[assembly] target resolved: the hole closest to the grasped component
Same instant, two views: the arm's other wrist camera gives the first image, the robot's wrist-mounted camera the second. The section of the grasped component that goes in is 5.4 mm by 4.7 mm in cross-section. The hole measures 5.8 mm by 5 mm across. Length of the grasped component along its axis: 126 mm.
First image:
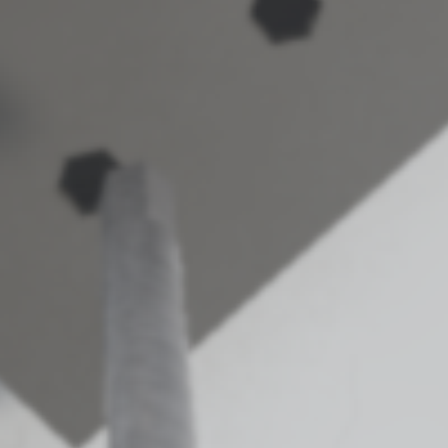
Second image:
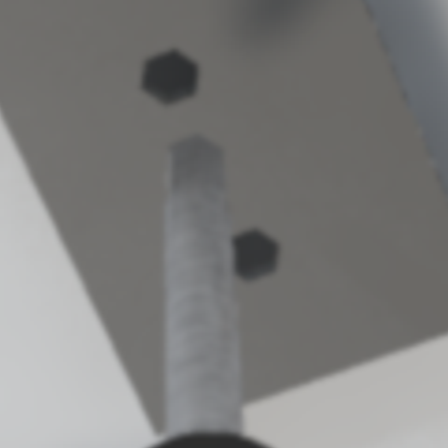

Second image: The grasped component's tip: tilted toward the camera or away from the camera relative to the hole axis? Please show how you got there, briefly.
Tip at (195,160)
30 mm back along its center line: (201,329)
If it were straight, that would be at (201,350)
The difference has a component of 20.2 px toward the camera
At about 11.5 px/mm, that's 20.2 / 11.5 = 1.8 mm
Its rear end leans asin(1.8 / 30) = 3° that way, so its tip points away from the camera
=> Away
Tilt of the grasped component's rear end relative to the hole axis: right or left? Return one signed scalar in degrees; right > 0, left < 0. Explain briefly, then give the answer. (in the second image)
Tip at (195,160)
30 mm back along its center line: (201,329)
If it were straight, that would be at (201,350)
The difference has a component of 0.6 px right
At about 13.3 px/mm, that's 0.6 / 13.3 = 0.0 mm
Its rear end leans asin(0.0 / 30) = 0° that way
=> 0
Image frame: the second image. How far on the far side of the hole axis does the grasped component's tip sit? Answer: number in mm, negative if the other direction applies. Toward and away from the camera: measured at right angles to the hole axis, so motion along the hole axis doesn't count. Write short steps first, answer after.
The second image: tip at (195,160), hole at (170,77)
The first image: tip at (135,192), hole at (92,182)
Let g be the gap along the axis, d the offset away from the second image's camera, and s the offset to the right in the second image
s ≈ 2.0 mm
In the second image it looks 7.1 mm out along the axis: 0.45 g + 0.9 d - 0.01 s = 7.1
In the first image it looks 1.2 mm out along the axis: 0.4 g - 0.21 d - 0.89 s = 1.2
Solving: g = 9.2 mm, d = 3.3 mm
=> 3.3
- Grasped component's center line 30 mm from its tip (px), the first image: (148,396)
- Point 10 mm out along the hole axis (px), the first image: (102,238)
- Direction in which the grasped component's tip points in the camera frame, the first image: [0.00, -0.30, 0.95]
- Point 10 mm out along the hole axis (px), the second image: (171,129)
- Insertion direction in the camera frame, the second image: [0.00, -0.35, 0.94]
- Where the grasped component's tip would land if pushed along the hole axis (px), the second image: (193,111)
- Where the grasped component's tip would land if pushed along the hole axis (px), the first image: (125,143)
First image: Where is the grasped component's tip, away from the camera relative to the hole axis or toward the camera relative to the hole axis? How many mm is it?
Toward, 2.6 mm
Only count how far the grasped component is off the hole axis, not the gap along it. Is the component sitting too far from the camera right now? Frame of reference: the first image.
No
